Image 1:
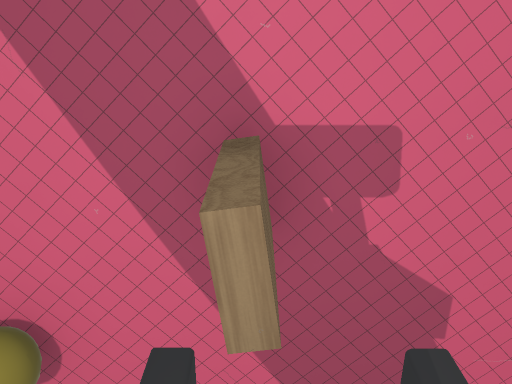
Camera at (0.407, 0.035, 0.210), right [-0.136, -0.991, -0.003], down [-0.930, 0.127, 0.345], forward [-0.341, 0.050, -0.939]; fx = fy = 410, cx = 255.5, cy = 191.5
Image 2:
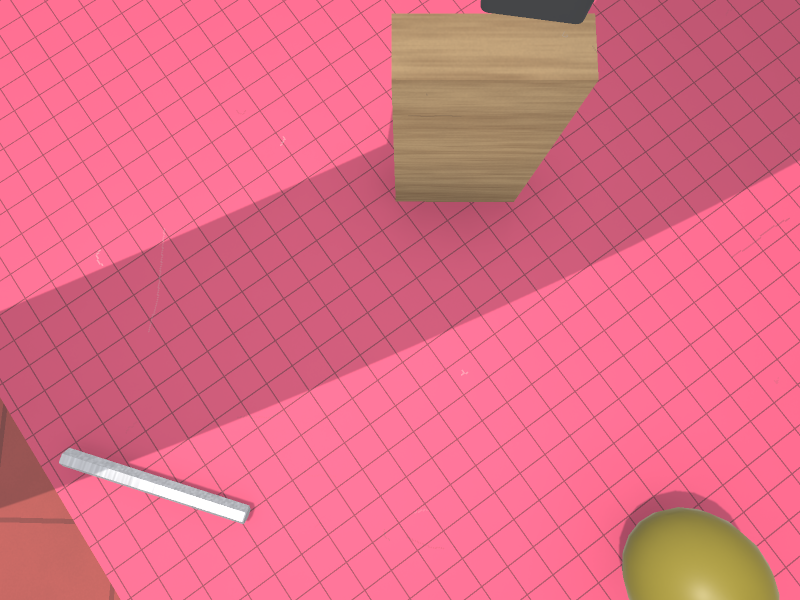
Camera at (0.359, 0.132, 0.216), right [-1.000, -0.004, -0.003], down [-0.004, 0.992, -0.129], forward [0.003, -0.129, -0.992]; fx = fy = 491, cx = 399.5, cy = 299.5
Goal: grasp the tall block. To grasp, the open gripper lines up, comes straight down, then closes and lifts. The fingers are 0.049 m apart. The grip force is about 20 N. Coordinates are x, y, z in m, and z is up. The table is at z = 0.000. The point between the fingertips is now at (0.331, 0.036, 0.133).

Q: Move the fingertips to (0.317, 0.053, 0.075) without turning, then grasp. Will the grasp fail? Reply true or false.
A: false
